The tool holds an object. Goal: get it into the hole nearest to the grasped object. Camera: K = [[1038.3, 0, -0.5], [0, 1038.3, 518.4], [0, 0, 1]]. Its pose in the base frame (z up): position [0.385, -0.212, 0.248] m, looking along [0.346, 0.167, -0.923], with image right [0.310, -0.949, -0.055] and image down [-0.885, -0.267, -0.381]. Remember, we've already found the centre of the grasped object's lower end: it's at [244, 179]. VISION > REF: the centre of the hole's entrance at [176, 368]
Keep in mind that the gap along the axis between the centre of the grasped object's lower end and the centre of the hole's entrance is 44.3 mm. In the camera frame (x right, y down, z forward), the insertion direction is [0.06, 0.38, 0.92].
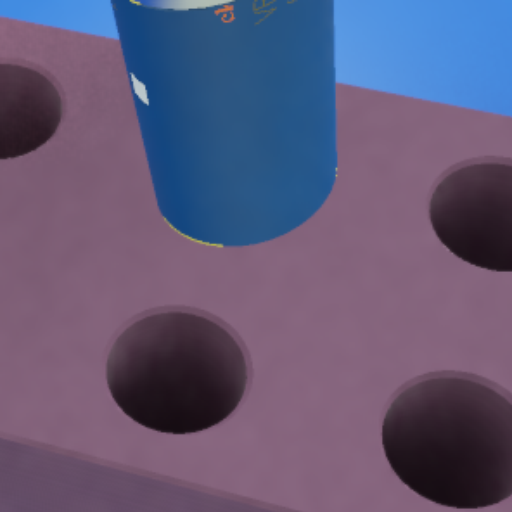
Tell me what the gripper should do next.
Swing the object's rear end 14.6 degrees right, pivoting on its tip. Move the object 3 mm left and 3 mm farther from the camera. Then guide it straight in.
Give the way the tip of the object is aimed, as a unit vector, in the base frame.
[-0.01, -0.25, -0.97]
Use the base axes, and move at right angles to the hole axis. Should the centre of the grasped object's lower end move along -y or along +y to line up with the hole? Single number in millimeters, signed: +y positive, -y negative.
3
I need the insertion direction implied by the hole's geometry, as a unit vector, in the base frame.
[0.00, 0.00, -1.00]
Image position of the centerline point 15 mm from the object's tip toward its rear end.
[229, 61]
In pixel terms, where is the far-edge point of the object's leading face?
[258, 114]
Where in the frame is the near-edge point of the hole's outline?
[163, 429]
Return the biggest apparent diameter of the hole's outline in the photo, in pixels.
142 px
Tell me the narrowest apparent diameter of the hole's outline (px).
121 px
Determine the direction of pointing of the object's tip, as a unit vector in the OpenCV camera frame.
[0.29, 0.45, 0.85]
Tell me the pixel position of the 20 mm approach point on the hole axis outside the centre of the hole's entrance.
[192, 287]
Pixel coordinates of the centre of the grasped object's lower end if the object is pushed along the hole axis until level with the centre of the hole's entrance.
[194, 391]
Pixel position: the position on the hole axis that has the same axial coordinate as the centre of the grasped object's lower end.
[219, 152]
